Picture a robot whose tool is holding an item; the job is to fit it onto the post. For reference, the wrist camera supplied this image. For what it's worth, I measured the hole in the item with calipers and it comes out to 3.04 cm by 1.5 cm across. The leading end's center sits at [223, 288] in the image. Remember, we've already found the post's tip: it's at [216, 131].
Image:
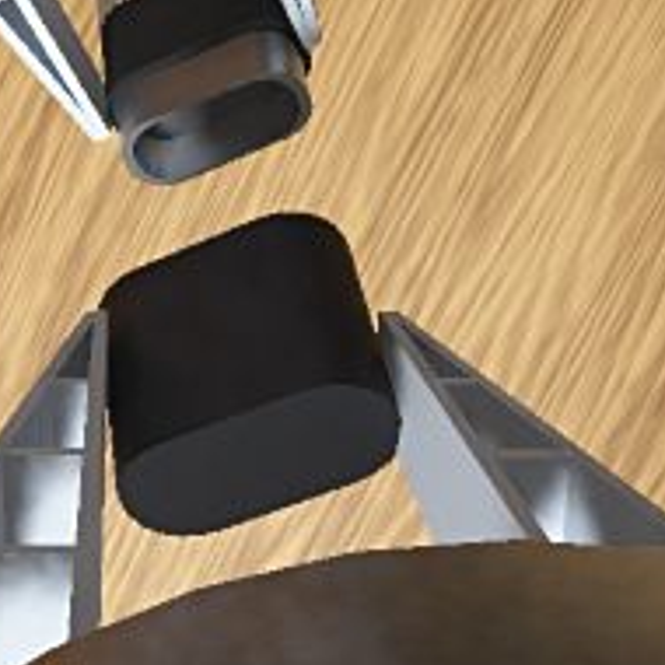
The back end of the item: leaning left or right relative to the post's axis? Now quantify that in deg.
right, 2 deg

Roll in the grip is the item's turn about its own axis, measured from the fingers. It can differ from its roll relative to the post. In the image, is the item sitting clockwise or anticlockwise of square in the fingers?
anticlockwise

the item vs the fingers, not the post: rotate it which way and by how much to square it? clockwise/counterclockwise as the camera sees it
clockwise, 26°

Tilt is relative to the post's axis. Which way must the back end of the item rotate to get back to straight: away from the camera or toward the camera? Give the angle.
Away from the camera, 2°

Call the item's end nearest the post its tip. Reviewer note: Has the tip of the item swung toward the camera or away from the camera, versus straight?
The tip has swung 2° away from the camera.

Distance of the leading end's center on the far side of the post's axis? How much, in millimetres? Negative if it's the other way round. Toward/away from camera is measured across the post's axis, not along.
2

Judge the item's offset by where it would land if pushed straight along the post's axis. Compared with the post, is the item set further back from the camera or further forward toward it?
Further back

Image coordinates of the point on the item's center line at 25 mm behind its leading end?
[253, 434]

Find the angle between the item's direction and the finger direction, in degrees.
28 deg

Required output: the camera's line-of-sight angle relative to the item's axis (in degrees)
45 deg

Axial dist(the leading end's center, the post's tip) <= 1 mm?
no

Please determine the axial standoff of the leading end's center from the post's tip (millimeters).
29 mm

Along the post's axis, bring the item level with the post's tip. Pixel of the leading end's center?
[200, 142]

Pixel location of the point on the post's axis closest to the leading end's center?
[241, 276]
